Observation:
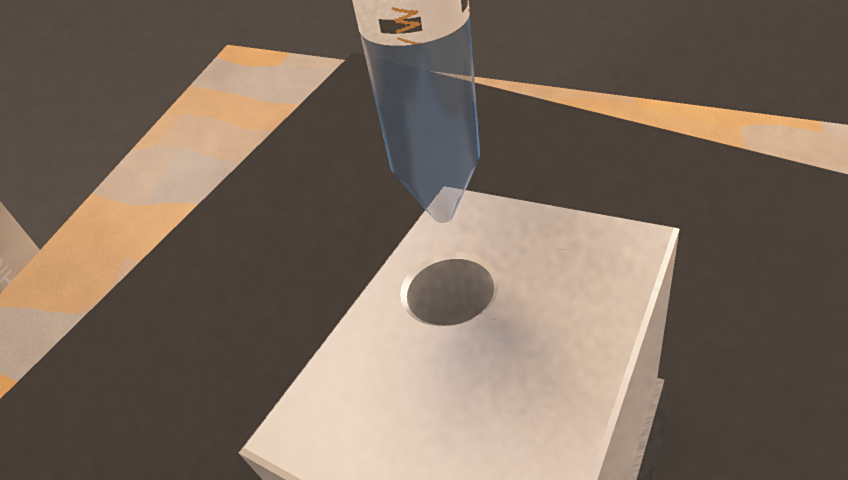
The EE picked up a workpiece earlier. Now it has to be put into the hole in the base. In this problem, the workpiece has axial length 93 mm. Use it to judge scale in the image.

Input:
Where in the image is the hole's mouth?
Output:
(449, 286)
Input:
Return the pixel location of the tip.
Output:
(443, 215)
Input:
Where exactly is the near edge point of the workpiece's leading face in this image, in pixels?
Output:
(444, 222)
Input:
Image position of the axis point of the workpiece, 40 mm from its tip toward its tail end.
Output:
(418, 51)
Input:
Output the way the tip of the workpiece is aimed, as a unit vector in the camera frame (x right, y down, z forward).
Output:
[0.13, 0.70, 0.70]
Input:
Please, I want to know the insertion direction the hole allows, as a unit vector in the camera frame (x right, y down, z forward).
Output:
[0.20, 0.73, 0.66]
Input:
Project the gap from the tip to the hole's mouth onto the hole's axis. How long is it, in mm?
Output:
16.8 mm
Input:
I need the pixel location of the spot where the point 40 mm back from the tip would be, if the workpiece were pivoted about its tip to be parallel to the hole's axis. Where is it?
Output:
(404, 48)
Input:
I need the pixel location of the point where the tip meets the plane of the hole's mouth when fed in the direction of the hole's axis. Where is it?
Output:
(455, 266)
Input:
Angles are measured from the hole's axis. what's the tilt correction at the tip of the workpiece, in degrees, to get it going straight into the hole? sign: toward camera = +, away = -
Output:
+3.5°
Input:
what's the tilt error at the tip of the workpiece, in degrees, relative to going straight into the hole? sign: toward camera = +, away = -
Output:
-3.5°
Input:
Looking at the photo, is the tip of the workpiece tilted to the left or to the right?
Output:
To the left.
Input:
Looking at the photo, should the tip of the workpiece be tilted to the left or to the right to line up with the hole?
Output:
To the right.
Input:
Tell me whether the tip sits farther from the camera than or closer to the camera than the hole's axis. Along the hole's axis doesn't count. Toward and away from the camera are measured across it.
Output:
farther
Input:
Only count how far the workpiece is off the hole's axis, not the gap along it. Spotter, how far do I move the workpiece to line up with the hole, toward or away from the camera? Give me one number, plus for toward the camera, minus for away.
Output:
+6.1 mm
